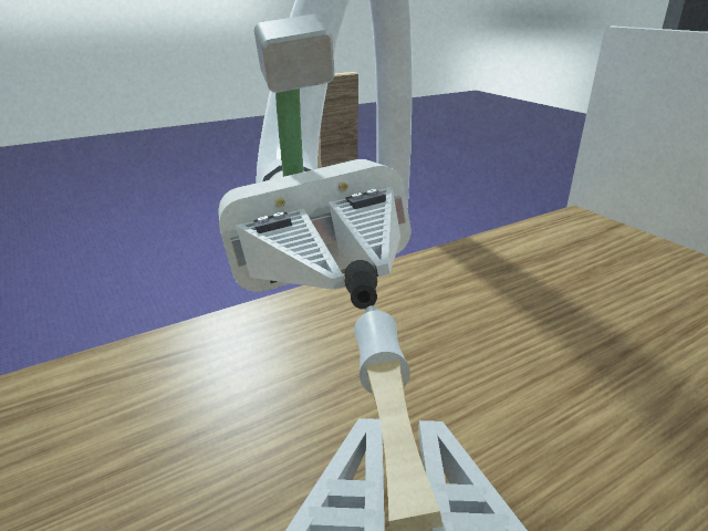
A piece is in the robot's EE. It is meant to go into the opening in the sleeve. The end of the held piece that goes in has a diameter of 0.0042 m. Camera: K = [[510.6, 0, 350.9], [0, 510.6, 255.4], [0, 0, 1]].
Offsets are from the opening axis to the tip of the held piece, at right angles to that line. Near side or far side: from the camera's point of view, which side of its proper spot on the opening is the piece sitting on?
Near side
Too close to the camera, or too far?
Too close.
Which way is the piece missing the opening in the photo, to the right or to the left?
It's missing it to the right.
